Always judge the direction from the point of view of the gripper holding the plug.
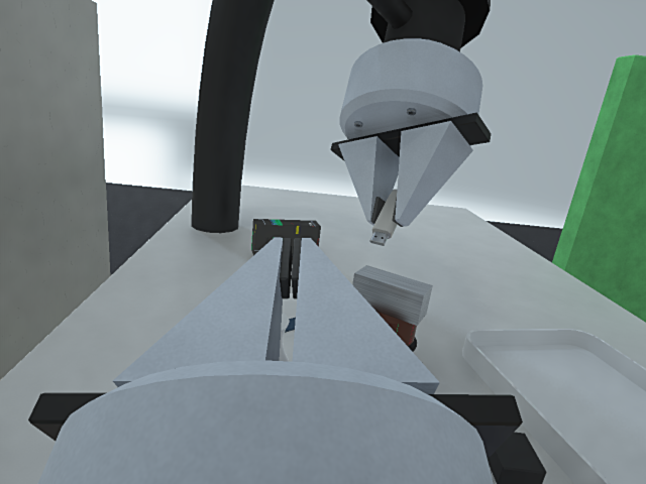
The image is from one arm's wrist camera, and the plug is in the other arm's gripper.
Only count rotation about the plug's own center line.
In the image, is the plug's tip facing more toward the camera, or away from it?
Toward

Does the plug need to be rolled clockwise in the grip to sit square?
Yes
